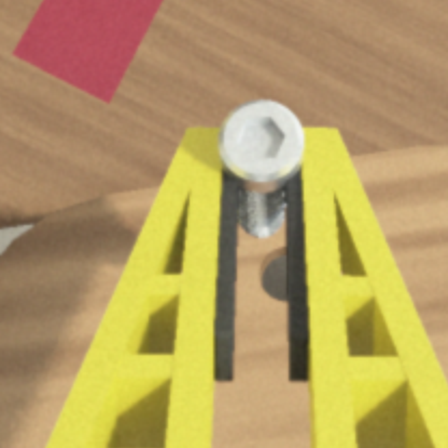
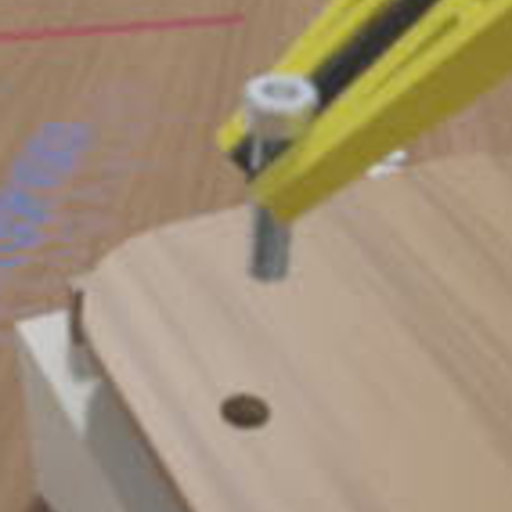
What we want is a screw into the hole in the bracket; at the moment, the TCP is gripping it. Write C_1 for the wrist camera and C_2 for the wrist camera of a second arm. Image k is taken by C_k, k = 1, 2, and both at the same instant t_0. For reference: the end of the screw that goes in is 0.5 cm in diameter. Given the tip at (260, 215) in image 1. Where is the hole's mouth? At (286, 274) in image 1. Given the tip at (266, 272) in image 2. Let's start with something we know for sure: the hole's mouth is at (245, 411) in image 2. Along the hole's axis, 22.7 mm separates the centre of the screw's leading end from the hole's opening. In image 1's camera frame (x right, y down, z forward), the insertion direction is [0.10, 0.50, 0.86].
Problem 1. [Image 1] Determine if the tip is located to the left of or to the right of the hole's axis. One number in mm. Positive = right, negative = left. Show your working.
Tip at (260, 215), hole at (286, 274)
Gap along the axis ≈ 22.7 mm
Pushed straight in, it lands at (277, 274)
Its miss has a component of 8.1 px left
Scale that way ≈ 8.63 px/mm
Offset = 8.1 / 8.63 = 0.9 mm
Answer: -0.9
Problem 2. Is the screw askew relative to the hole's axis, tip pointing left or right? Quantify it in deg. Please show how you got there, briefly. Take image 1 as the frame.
Tip at (260, 215)
20 mm back along its center line: (260, 148)
If it were straight, that would be at (241, 149)
The difference has a component of 18.6 px right
At about 10.89 px/mm, that's 18.6 / 10.89 = 1.7 mm
Its back end leans asin(1.7 / 20) = 5° that way, so its tip points left
Answer: left, 5 deg
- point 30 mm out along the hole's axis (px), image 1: (264, 191)
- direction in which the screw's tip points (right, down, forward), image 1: [0.02, 0.50, 0.86]
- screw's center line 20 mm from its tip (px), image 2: (279, 113)
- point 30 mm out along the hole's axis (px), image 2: (269, 215)
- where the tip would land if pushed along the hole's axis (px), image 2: (248, 416)
